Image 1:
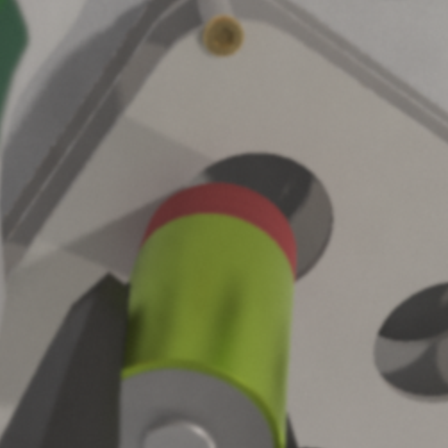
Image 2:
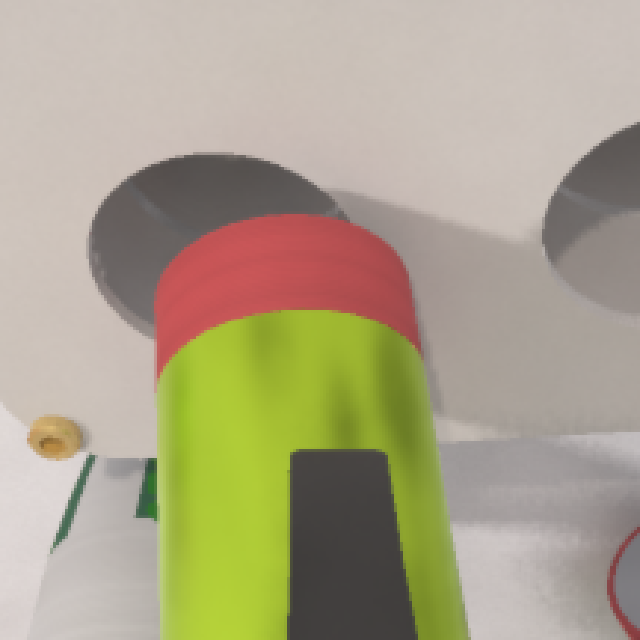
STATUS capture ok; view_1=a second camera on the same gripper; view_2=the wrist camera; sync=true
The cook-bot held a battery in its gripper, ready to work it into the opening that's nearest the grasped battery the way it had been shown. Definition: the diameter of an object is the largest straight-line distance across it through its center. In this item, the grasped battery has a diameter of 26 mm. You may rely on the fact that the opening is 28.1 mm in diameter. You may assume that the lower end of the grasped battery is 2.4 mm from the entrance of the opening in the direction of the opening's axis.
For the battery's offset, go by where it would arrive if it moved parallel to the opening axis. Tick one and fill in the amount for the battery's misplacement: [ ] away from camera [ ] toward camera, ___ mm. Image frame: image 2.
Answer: Away from camera, 2 mm

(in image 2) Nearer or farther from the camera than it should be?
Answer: farther

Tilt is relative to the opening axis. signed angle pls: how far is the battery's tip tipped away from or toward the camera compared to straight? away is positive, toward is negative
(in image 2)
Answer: -8°

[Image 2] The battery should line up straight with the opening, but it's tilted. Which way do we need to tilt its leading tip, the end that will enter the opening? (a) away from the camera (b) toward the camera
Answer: a

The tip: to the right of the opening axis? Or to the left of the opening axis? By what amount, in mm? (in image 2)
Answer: Right, 6 mm

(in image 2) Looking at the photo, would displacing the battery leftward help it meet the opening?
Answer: Yes

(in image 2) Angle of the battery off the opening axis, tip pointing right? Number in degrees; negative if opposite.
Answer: -8

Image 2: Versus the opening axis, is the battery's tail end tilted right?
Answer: Yes
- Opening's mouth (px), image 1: (252, 227)
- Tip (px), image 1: (219, 251)
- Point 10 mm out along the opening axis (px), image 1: (259, 257)
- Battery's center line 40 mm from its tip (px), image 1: (189, 396)
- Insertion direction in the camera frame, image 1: [-0.07, -0.51, 0.86]
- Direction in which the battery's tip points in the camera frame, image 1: [0.13, -0.49, 0.86]
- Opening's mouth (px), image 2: (224, 263)
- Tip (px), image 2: (282, 297)
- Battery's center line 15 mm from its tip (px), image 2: (294, 422)
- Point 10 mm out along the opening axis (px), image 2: (215, 332)
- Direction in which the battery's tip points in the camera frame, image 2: [-0.07, -0.79, 0.62]
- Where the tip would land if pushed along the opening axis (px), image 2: (283, 281)
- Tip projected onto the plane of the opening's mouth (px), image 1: (218, 244)
